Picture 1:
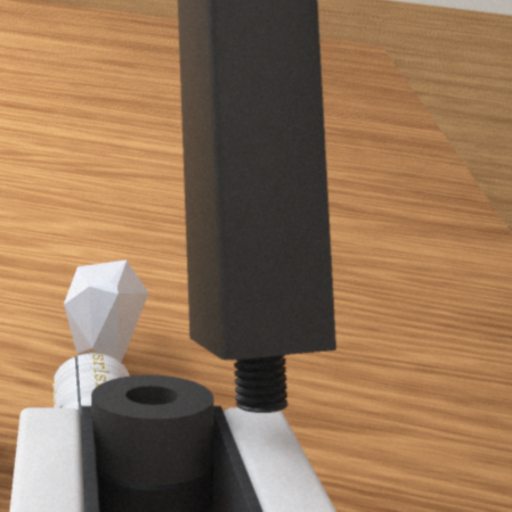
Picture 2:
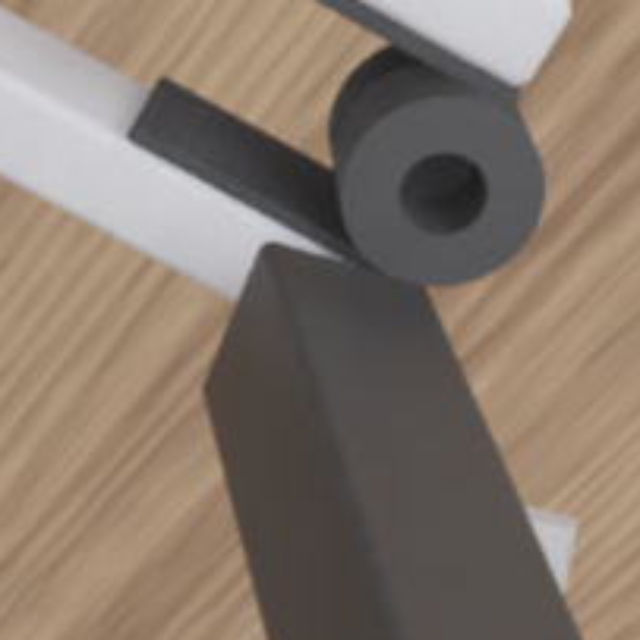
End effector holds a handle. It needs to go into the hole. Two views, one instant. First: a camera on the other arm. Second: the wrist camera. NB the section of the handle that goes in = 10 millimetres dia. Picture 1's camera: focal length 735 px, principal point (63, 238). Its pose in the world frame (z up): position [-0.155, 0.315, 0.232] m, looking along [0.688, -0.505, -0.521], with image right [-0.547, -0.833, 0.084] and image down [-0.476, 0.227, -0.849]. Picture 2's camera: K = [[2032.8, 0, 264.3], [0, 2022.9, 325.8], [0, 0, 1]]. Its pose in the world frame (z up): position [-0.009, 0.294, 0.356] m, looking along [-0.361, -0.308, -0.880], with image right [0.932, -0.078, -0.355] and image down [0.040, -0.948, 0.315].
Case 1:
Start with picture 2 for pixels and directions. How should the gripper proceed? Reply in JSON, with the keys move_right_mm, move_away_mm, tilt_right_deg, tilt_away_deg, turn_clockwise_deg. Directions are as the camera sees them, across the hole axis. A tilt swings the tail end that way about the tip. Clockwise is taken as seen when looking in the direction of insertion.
{"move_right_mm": 19.6, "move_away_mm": -9.3, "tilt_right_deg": -5, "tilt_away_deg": -1, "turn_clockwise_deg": 0}
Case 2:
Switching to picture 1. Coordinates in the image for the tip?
(261, 405)
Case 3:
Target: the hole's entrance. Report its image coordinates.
(151, 395)
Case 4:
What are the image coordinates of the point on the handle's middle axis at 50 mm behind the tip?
(249, 143)
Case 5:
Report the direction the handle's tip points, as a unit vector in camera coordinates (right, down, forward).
[0.06, 1.00, 0.07]
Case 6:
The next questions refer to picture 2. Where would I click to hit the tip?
(300, 300)
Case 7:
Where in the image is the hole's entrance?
(443, 194)
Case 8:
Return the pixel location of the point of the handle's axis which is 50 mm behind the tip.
(372, 507)
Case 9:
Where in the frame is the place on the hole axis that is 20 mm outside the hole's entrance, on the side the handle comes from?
(464, 261)
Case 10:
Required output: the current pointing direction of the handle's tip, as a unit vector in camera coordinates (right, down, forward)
[-0.13, -0.43, 0.90]
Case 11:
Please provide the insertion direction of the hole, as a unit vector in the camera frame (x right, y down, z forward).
[-0.04, -0.43, 0.90]
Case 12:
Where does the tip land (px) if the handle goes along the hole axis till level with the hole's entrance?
(300, 297)
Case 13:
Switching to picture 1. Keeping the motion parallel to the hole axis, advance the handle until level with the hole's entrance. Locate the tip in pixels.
(261, 409)
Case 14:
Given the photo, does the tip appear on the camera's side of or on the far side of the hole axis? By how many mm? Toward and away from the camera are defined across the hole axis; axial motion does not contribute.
camera's side, 4.8 mm
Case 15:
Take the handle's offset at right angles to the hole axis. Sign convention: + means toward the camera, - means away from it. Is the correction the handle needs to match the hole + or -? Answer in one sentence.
The correction is -.
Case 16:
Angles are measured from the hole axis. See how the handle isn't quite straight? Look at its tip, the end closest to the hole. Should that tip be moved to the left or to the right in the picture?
Left
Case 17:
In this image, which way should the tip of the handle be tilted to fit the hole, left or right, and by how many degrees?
Left, 3 degrees
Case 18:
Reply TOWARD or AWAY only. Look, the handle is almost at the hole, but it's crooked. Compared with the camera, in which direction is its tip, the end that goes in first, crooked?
TOWARD
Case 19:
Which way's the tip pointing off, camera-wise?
Toward the camera.
